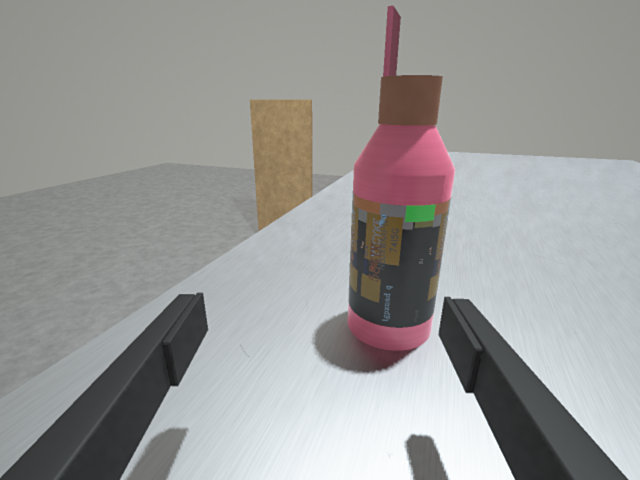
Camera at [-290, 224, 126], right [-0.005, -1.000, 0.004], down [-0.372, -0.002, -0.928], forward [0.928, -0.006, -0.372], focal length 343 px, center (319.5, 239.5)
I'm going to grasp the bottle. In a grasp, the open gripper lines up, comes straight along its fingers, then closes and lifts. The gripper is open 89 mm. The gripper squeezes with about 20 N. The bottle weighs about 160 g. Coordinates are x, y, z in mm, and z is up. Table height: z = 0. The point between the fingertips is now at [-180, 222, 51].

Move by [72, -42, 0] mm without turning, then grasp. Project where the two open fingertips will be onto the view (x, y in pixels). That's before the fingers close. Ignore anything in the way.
[317, 240] and [472, 243]

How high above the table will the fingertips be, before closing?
51 mm

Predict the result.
It's held firmly, and lifts cleanly.

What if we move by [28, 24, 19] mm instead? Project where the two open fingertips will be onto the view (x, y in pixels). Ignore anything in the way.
[165, 237] and [369, 240]

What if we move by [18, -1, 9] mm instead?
[220, 268] and [432, 271]
